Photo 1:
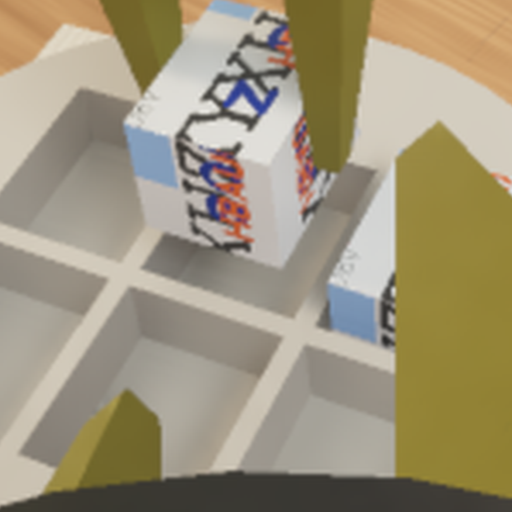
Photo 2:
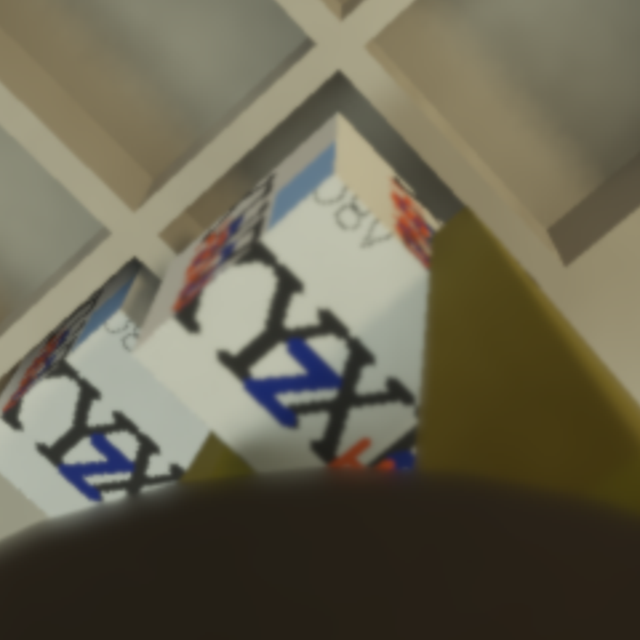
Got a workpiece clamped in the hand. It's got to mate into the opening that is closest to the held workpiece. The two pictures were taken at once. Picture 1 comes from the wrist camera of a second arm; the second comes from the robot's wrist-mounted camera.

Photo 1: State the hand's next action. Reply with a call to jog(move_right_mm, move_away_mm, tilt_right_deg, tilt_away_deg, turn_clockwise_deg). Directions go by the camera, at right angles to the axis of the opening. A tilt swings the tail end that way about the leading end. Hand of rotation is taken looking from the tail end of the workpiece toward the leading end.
jog(0.2, -0.1, 0, 0, 0)
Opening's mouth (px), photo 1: (260, 218)
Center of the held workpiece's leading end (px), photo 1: (254, 181)
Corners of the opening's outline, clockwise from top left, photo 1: (231, 129), (377, 170), (293, 319), (139, 269)
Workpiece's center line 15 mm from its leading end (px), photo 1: (247, 129)
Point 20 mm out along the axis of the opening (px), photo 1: (251, 153)
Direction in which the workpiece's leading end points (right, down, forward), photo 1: [0.08, 0.68, 0.73]
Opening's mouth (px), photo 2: (350, 261)
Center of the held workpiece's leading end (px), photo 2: (351, 289)
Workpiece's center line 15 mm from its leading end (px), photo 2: (351, 333)
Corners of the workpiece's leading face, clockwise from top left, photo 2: (170, 262), (338, 111), (529, 316), (364, 451)
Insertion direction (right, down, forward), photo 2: [0.00, -0.31, 0.95]
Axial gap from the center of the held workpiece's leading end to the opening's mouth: 11.6 mm
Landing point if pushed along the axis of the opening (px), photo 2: (351, 260)
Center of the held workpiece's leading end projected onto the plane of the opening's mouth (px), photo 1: (259, 218)
